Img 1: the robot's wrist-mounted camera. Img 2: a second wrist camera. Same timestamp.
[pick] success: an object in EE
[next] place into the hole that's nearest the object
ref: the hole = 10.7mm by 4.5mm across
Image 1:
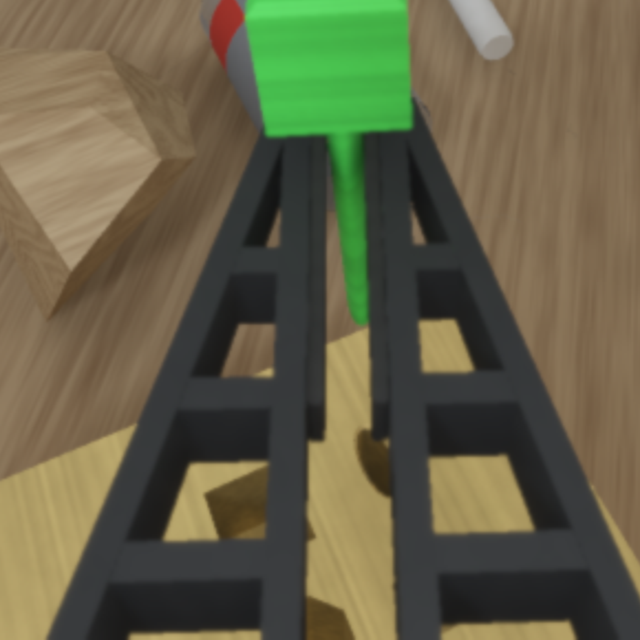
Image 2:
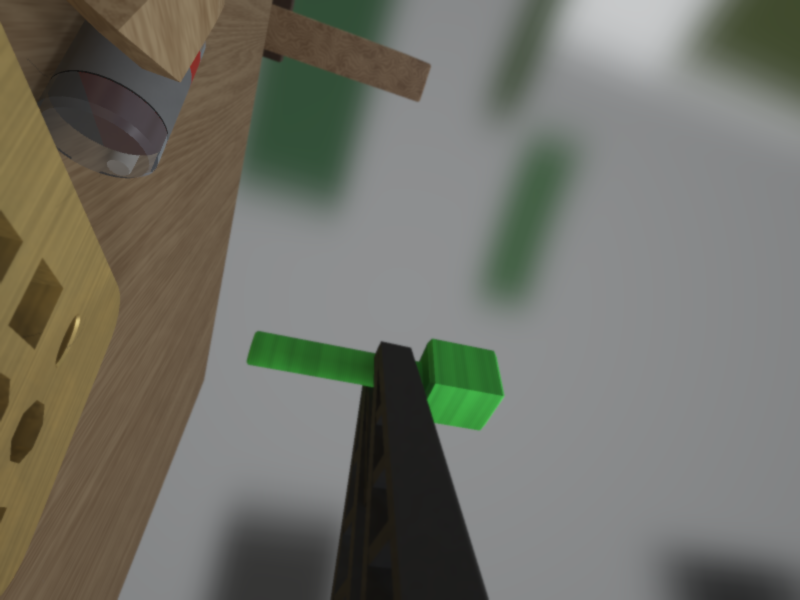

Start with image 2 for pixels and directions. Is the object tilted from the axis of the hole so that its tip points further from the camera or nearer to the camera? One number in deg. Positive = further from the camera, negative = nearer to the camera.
4
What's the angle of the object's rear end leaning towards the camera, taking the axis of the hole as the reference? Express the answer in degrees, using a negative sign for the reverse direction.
4
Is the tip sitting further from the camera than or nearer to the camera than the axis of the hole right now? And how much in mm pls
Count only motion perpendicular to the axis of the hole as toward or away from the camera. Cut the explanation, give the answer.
2 mm further
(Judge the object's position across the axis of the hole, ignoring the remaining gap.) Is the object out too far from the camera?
Yes
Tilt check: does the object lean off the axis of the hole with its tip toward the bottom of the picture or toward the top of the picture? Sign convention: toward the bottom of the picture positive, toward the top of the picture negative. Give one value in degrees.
1
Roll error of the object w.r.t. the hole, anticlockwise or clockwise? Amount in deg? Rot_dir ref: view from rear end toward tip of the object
23° clockwise
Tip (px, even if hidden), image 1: (361, 291)
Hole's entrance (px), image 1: (378, 460)
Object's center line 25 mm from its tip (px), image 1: (348, 173)
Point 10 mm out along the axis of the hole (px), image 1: (378, 427)
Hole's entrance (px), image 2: (68, 340)
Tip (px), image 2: (250, 346)
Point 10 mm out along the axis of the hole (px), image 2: (121, 350)
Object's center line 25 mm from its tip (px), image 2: (359, 366)
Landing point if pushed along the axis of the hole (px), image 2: (80, 312)
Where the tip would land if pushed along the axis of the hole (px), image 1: (360, 422)
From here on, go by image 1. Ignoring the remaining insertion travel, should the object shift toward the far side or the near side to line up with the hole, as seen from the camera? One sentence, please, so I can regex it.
It should shift toward the near side.
